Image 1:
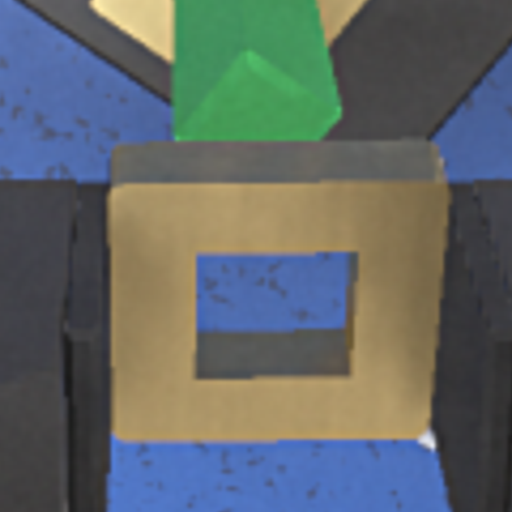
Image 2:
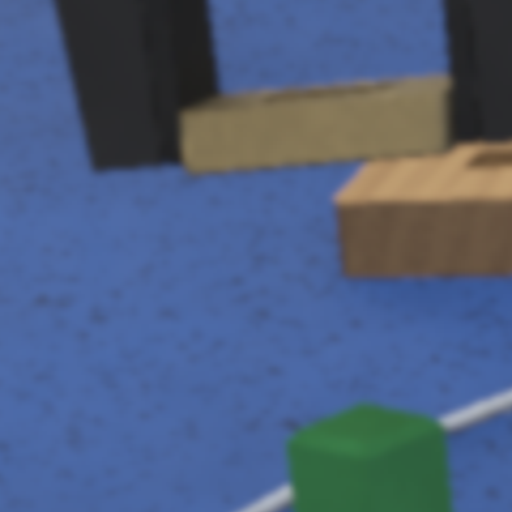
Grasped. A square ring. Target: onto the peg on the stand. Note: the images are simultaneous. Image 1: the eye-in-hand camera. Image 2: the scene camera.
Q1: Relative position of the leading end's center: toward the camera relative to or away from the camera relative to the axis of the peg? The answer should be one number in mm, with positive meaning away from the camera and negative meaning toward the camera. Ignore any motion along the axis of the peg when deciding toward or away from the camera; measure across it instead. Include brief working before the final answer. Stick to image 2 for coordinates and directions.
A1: Image 2: leading end at (336, 154), peg at (363, 422)
Image 1: leading end at (270, 269), peg at (258, 130)
Let g be the gap along the axis, d the offset away from image 2's camera, and s the offset to the right in image 2
s ≈ 0.2 mm
In image 2 it looks 20.5 mm out along the axis: 0.95 g + 0.32 d = 20.5
In image 1 it looks 8.9 mm out along the axis: 0.4 g + 0.91 d + 0.04 s = 8.9
Solving: g = 21.5 mm, d = 0.3 mm
Answer: 0.3
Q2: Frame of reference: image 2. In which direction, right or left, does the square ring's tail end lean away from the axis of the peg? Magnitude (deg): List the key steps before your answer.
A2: Leading end at (336, 154)
10 mm back along its center line: (323, 21)
If it were straight, that would be at (322, 24)
The difference has a component of 1.6 px right
At about 13.16 px/mm, that's 1.6 / 13.16 = 0.1 mm
Its tail end leans asin(0.1 / 10) = 1° that way, so its leading end points left
Answer: Right, 1 degree
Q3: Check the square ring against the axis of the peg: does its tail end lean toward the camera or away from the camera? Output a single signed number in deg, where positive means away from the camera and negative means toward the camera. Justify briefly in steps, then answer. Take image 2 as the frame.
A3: If it were straight, the square ring would be seen about 75° from end-on
It's seen about 86° from end-on
Its tail end leans 86 - 75 = 11° away from the camera, so its leading end points toward the camera
Answer: 11
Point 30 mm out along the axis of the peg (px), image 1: (280, 332)
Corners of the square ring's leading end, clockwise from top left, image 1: (109, 139), (439, 136), (418, 389), (114, 392)
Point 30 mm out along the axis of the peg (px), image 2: (322, 46)
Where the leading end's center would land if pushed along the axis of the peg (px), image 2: (366, 421)
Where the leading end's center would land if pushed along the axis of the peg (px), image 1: (256, 133)
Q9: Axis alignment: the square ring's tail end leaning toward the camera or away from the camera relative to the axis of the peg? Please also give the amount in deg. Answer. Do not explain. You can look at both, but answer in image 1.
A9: Away, 10 degrees
